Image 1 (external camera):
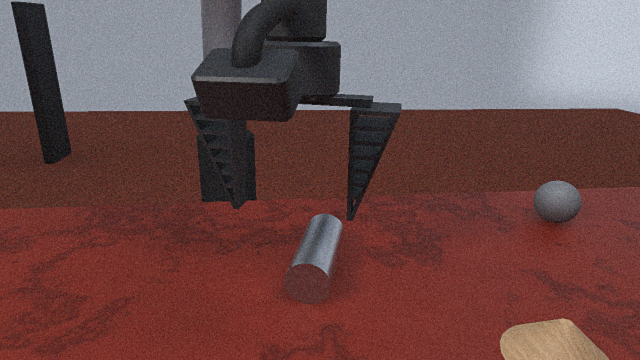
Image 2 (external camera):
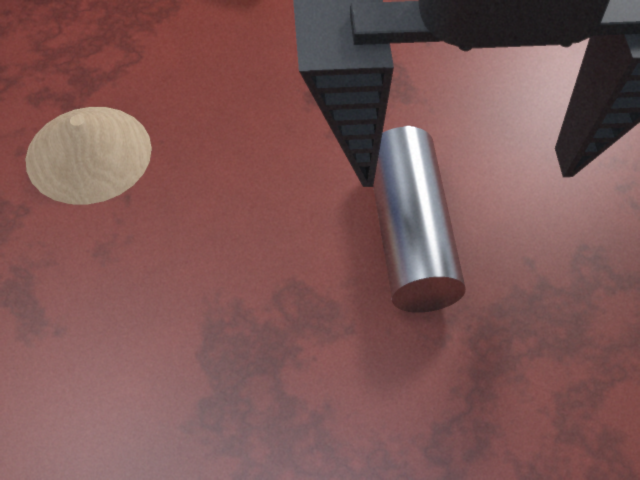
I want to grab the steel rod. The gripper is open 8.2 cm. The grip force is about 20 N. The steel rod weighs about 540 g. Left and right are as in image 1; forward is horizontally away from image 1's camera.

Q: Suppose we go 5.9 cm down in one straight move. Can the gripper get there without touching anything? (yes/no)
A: no
